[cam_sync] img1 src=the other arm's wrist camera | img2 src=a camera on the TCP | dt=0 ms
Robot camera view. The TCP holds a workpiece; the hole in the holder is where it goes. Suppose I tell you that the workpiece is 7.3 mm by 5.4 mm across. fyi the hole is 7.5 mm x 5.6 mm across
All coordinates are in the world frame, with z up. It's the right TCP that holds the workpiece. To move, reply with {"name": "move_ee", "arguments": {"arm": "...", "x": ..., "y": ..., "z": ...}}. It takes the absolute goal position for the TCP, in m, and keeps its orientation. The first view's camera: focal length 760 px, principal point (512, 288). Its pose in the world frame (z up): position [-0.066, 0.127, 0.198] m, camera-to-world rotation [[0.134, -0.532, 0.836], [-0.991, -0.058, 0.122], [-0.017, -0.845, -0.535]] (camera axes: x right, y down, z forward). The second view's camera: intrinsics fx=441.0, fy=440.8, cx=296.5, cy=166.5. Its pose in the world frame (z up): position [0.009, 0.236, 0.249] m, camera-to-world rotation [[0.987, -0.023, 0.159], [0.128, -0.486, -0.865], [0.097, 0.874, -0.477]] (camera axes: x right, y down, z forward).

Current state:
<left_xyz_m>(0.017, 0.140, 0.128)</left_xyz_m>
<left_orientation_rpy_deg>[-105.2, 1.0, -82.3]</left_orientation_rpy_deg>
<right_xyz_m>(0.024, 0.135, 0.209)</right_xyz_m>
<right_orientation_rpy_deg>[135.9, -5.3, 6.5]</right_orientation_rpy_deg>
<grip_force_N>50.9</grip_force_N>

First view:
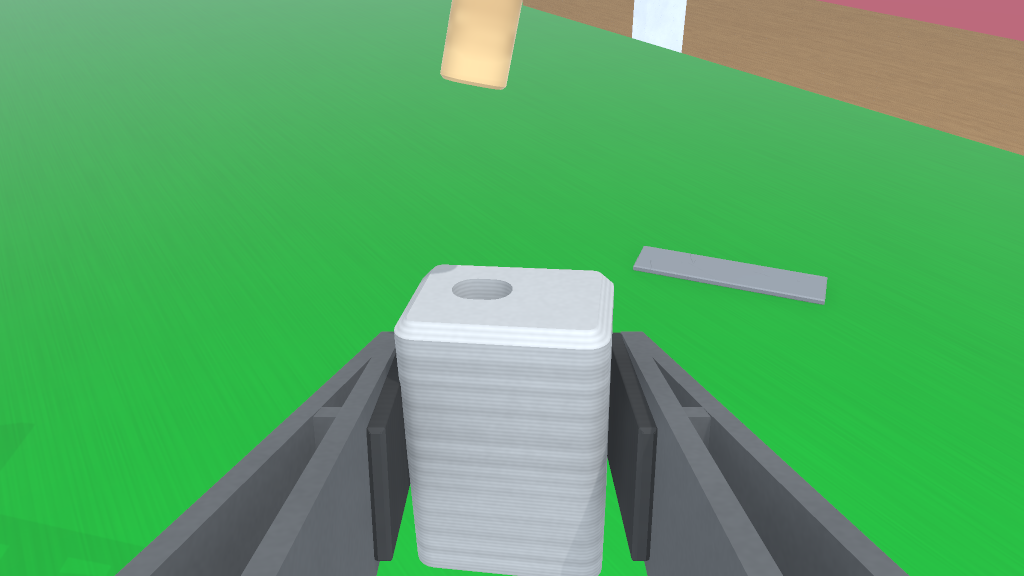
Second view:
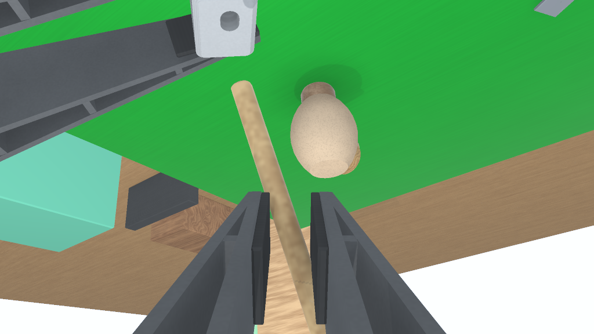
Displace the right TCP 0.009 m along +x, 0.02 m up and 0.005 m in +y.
{"name": "move_ee", "arguments": {"arm": "right", "x": 0.033, "y": 0.140, "z": 0.229}}

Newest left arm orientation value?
[-105.2, 1.0, -82.3]

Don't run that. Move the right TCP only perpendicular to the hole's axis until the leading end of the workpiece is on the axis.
{"name": "move_ee", "arguments": {"arm": "right", "x": 0.024, "y": 0.135, "z": 0.209}}
